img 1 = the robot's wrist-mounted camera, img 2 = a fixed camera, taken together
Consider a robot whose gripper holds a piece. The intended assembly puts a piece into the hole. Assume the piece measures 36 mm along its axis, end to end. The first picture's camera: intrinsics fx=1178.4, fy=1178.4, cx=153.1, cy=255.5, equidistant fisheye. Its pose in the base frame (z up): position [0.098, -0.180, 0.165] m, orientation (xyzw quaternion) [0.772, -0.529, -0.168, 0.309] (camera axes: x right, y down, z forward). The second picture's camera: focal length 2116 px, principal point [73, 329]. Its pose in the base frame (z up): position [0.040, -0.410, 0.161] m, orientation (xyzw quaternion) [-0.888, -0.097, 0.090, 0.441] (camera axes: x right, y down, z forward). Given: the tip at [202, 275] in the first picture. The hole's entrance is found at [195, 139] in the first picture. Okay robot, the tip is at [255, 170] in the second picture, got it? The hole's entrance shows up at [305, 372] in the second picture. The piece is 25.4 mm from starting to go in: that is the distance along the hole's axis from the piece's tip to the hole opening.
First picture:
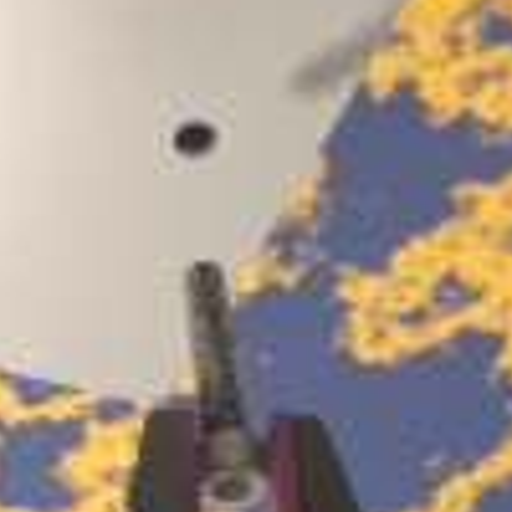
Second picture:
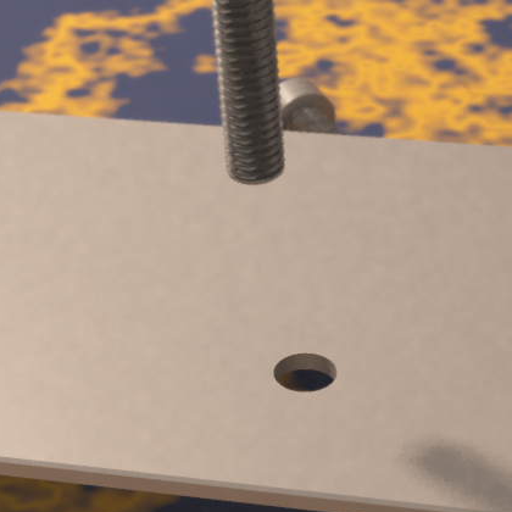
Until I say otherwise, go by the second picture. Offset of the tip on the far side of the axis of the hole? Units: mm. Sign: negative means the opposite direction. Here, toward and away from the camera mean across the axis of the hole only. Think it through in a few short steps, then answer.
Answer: The second picture: tip at [255, 170], hole at [305, 372]
The first picture: tip at [202, 275], hole at [195, 139]
Let g be the gap along the axis, d the offset away from the second picture's camera, and s the offset to the right in the second picture
s ≈ -4.7 mm
In the second picture it looks 20.2 mm out along the axis: 0.79 g + 0.62 d + 0.01 s = 20.2
In the first picture it looks -1.9 mm across the axis (right is positive): -0.94 d + 0.35 s = -1.9
Solving: g = 25.4 mm, d = 0.3 mm
Answer: +0.3
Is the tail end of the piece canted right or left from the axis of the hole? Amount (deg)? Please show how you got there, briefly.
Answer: Tip at [255, 170]
10 mm back along its center line: [249, 83]
If it were straight, that would be at [253, 82]
The difference has a component of 4.3 px left
At about 10.38 px/mm, that's 4.3 / 10.38 = 0.4 mm
Its tail end leans asin(0.4 / 10) = 2° that way, so its tip points right
Answer: 2° left
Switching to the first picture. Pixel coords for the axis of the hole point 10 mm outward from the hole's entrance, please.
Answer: [201, 179]
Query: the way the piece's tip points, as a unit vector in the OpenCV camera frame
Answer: [-0.07, -0.69, 0.72]
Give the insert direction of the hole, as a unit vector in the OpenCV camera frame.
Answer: [-0.07, -0.66, 0.75]
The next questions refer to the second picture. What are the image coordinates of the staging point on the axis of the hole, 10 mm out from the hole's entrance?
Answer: [304, 296]
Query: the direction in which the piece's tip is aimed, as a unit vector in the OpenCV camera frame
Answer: [0.12, 0.79, 0.60]
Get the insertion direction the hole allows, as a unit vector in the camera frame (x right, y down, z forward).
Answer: [0.07, 0.80, 0.59]
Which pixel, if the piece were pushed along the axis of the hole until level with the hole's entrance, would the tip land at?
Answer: [261, 371]
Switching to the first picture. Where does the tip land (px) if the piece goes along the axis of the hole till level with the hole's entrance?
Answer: [186, 163]
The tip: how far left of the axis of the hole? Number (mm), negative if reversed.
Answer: +1.9
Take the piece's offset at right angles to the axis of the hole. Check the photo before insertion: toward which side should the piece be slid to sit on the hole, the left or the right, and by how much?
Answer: The right, 1.9 mm
